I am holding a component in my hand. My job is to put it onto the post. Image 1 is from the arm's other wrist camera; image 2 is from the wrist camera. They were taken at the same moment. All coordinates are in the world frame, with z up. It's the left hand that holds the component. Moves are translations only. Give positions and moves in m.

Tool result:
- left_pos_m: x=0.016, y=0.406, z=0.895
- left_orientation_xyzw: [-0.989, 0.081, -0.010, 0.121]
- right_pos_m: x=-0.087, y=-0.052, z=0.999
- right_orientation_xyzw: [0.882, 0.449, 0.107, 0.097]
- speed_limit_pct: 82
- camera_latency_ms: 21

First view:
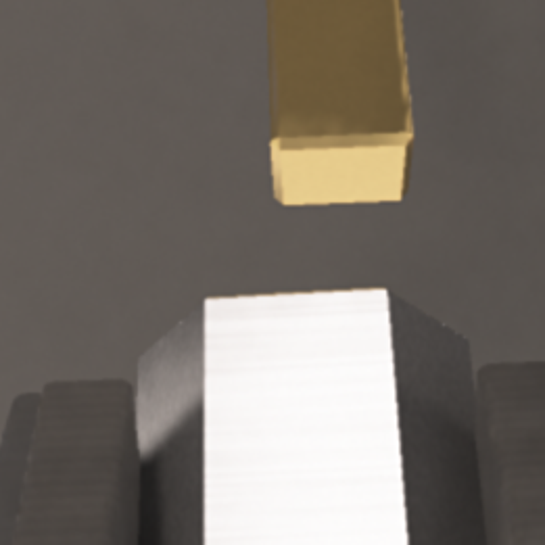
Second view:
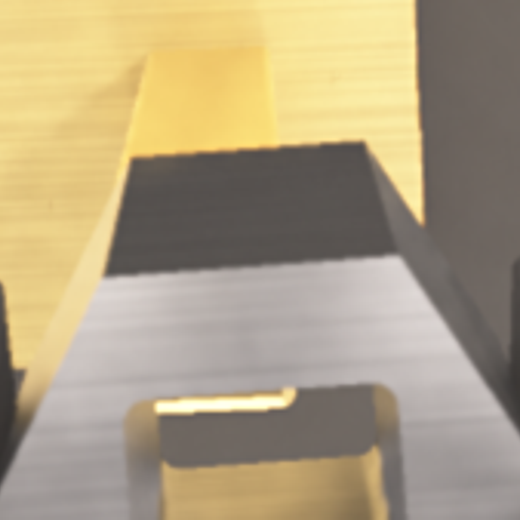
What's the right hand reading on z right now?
0.999
